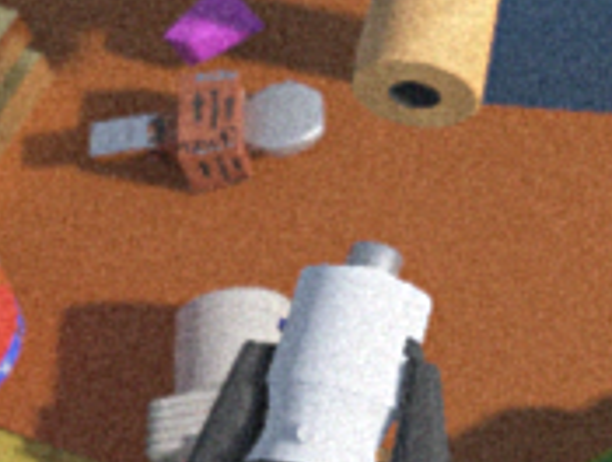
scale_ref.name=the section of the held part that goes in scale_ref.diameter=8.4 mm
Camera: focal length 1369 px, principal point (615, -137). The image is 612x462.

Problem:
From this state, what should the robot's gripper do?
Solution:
Tilt the held part's back end 4° to the right and 7° toward the viewer, pivoting on its leading end. Move the held part 0.8 mm to the right and 3.4 mm away from the viewer. Then push it straight in.
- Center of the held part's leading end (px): (376, 251)
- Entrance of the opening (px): (414, 95)
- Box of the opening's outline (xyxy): [388, 80, 440, 108]
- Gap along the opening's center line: 30.2 mm
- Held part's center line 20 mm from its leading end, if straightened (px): (349, 380)
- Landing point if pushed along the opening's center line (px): (412, 84)
